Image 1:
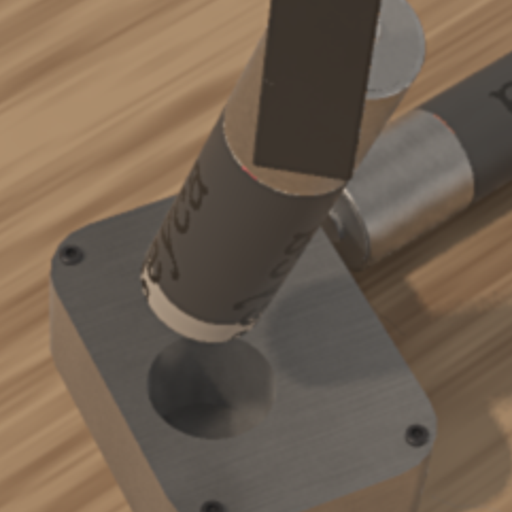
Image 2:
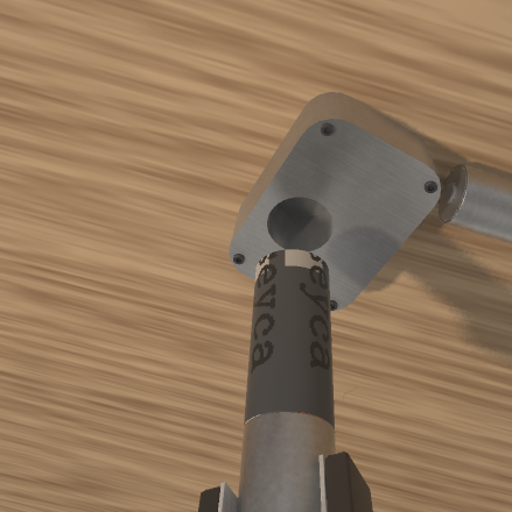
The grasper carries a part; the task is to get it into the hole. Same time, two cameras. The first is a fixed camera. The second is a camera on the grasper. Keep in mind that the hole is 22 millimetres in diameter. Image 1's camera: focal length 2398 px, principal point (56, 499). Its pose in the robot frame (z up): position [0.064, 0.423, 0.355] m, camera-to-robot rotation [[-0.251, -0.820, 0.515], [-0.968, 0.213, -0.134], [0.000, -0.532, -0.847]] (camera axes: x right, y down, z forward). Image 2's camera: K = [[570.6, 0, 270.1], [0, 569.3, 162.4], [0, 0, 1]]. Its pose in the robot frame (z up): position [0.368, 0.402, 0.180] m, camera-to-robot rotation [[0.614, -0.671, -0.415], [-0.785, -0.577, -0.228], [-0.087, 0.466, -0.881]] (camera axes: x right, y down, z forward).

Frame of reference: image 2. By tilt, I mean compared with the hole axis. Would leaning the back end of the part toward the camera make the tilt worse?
No
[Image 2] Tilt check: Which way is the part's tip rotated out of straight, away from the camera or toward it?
The tip is rotated 15° toward the camera.
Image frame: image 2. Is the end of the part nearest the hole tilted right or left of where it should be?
left
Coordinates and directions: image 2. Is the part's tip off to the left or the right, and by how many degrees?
The left, 3°
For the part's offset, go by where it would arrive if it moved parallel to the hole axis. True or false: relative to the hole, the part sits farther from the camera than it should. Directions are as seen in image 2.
False
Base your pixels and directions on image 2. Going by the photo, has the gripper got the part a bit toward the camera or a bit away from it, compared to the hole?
A bit toward the camera, 2.5 mm.
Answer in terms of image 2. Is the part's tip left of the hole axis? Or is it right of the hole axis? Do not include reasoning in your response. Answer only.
Left
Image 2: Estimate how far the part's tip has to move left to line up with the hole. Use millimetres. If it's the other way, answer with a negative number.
-1.3
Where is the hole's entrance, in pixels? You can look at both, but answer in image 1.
(211, 385)
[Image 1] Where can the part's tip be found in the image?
(204, 284)
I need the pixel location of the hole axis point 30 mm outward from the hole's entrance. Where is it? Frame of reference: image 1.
(222, 276)
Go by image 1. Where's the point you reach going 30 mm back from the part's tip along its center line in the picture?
(261, 186)
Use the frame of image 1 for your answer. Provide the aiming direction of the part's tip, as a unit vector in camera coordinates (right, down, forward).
[-0.23, 0.41, 0.88]
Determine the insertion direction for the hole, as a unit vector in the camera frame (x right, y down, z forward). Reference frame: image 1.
[0.00, 0.53, 0.85]
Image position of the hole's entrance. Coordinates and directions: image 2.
(300, 225)
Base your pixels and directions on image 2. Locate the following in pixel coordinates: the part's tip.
(292, 271)
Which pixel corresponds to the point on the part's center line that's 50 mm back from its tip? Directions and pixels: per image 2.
(288, 454)
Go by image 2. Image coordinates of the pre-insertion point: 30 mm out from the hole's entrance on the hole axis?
(295, 284)
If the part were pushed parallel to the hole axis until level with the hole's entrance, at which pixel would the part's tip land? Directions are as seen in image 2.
(296, 219)
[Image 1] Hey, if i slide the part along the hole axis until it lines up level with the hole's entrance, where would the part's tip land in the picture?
(195, 382)
